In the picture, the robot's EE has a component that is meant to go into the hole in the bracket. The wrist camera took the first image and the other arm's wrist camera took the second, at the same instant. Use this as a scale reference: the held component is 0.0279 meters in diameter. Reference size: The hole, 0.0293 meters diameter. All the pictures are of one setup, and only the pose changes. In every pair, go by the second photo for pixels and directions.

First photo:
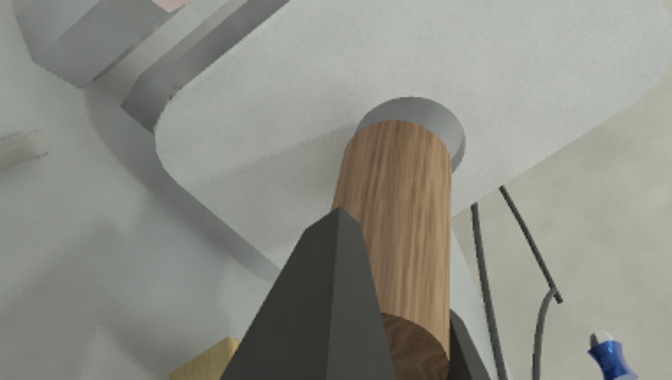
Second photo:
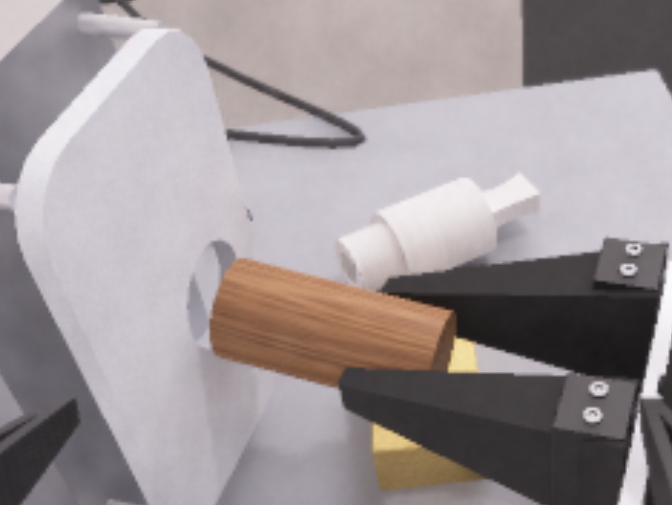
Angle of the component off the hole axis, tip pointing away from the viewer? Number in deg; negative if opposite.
-4
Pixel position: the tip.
(233,307)

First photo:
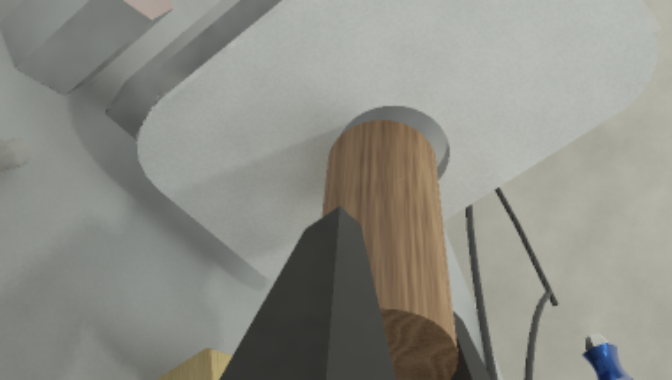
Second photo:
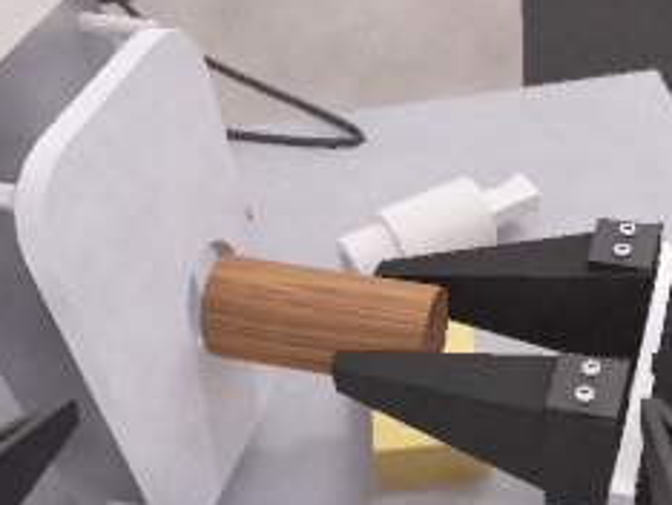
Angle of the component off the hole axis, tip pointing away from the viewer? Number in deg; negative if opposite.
-2
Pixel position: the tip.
(223,305)
